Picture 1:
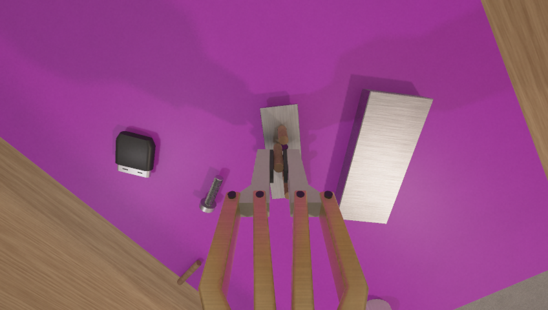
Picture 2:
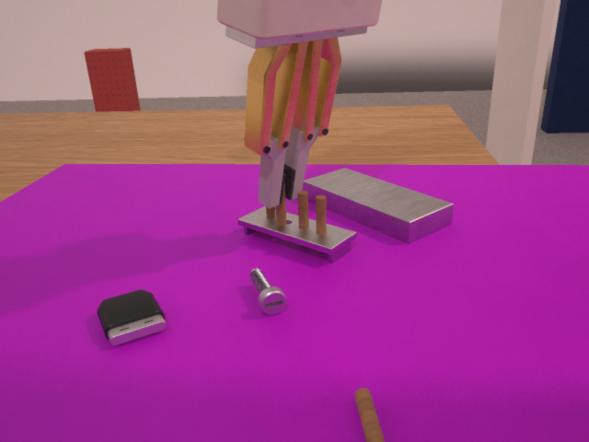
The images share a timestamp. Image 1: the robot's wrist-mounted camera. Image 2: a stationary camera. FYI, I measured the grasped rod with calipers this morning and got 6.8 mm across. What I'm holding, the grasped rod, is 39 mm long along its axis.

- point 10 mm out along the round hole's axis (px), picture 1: (284, 151)
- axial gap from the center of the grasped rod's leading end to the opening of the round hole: 0.1 mm
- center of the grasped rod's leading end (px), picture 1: (277, 147)
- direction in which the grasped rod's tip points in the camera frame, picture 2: [0.04, 0.91, 0.41]
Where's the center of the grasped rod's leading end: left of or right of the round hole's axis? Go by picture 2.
left
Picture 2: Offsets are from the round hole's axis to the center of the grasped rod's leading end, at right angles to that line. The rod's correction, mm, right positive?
3.9 mm
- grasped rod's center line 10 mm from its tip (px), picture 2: (281, 211)
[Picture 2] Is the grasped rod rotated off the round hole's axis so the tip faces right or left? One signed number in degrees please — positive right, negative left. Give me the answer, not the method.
0
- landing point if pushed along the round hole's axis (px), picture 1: (277, 147)
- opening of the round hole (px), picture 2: (287, 222)
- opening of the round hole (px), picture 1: (283, 147)
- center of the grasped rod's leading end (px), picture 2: (281, 224)
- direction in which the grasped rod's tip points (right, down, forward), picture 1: [0.00, -0.37, 0.93]
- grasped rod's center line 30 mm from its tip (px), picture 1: (278, 162)
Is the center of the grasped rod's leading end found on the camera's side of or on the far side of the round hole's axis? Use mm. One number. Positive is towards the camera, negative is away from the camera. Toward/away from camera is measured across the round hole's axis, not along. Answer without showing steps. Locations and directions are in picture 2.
3.3
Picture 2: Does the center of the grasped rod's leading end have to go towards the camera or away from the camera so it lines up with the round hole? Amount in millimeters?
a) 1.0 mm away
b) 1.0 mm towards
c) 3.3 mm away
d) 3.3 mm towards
c
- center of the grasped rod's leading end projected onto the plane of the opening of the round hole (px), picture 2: (281, 224)
